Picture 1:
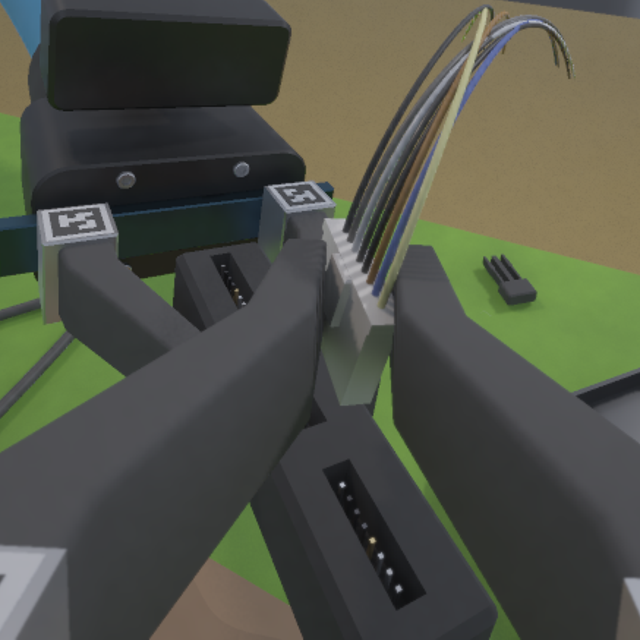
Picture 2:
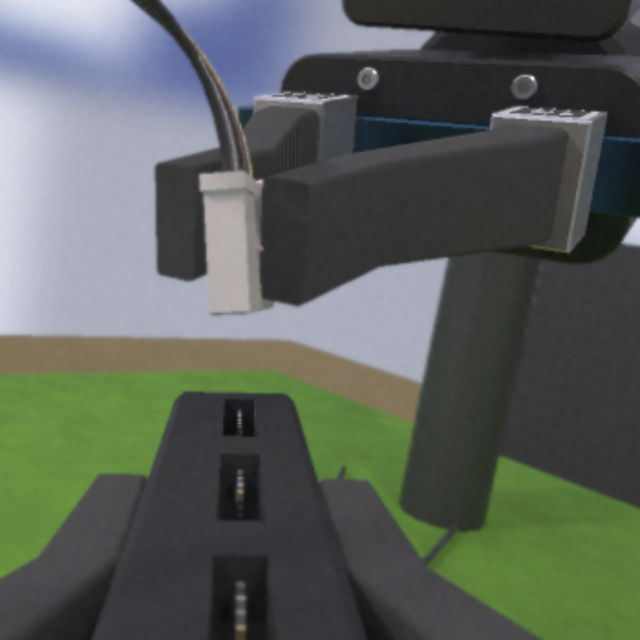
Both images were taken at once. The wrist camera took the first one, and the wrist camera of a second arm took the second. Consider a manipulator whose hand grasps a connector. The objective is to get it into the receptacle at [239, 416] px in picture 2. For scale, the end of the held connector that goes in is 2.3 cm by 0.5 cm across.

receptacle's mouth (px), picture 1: (370, 526)
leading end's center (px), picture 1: (334, 347)
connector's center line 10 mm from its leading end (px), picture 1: (349, 301)
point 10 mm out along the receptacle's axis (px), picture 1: (381, 480)
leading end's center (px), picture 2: (245, 311)
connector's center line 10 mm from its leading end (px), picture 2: (242, 238)
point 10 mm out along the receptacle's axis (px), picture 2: (241, 356)
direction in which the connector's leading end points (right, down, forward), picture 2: [0.05, 1.00, 0.03]
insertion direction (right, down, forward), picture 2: [-0.02, 0.99, 0.12]
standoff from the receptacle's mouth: 19.7 mm
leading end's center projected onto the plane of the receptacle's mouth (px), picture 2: (242, 450)
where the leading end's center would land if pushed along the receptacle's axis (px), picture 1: (317, 433)
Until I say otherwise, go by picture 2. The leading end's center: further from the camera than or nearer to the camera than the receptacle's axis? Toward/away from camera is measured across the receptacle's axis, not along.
nearer
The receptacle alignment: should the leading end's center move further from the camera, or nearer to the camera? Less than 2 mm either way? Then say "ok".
further
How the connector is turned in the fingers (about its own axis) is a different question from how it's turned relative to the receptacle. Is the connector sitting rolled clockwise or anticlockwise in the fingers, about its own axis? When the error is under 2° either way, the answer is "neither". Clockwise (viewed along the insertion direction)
anticlockwise
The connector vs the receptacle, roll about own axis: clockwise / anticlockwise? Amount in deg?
10° clockwise
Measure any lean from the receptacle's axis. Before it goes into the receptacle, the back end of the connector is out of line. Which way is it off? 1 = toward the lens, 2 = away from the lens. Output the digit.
2
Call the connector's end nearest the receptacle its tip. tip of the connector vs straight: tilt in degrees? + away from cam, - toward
-5°
